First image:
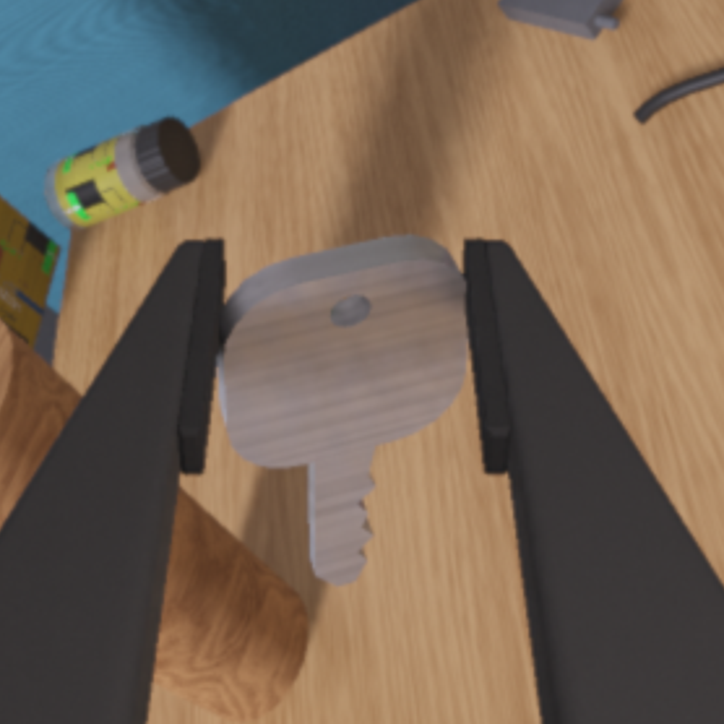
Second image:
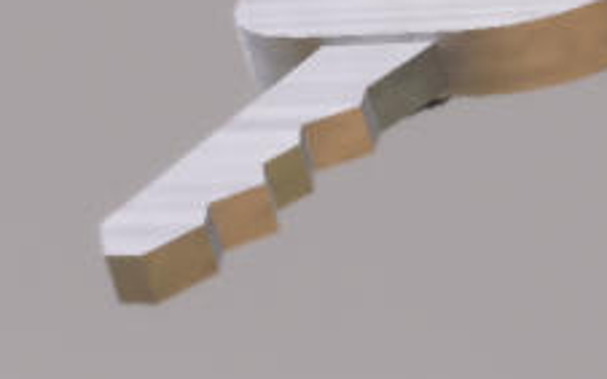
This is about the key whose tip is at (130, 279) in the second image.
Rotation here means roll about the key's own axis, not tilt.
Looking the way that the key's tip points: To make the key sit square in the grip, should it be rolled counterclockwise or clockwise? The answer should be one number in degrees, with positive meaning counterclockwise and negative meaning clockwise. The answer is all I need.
-17
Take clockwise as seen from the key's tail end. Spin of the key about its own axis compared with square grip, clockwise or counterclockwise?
counterclockwise
